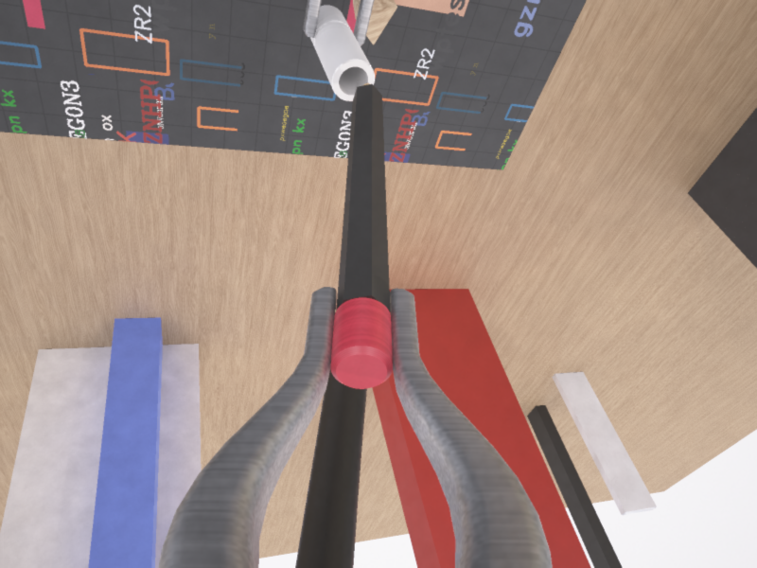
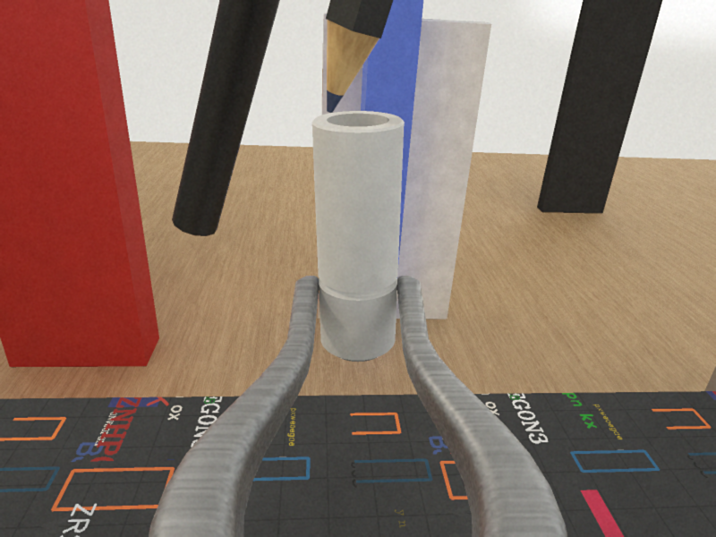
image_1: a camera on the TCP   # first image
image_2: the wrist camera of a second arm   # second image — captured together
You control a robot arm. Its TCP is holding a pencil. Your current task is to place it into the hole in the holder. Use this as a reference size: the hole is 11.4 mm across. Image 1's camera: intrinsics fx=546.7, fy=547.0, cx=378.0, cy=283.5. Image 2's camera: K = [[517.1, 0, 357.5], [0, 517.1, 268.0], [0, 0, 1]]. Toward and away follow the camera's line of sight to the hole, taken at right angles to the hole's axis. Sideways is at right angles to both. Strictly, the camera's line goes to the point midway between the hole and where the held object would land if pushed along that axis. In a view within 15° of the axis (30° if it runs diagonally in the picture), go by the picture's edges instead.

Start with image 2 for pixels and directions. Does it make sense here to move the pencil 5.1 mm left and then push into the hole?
Not yet. That move goes the wrong way. Tilt the pencil's tail end 18 degrees left and 6 degrees farther from the camera, pivoting on its leading end. Move the pencil 5.1 mm right. Then slide it straight in.
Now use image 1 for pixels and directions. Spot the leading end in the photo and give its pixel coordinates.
[367, 84]
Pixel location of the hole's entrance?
[353, 81]
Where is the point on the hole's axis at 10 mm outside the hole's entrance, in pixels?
[360, 95]
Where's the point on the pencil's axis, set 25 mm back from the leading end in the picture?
[367, 109]
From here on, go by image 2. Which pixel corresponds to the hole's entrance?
[357, 119]
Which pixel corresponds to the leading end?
[329, 111]
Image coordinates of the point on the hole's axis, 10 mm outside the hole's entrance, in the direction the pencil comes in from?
[357, 60]
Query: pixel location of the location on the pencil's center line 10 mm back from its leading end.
[346, 54]
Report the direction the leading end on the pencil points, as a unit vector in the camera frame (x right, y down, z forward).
[-0.31, 0.80, 0.52]
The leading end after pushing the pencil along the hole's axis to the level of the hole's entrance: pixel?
[329, 120]
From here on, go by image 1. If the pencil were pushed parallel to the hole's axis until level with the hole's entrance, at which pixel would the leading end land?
[366, 81]
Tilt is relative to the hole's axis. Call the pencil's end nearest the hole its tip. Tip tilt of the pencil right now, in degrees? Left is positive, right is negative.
-10°
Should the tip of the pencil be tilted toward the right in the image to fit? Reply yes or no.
no
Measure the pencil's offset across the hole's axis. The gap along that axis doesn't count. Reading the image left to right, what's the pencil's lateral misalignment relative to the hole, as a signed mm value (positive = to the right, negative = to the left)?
+4.2 mm
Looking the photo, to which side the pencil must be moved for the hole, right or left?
Left
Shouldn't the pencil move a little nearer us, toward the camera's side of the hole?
Yes
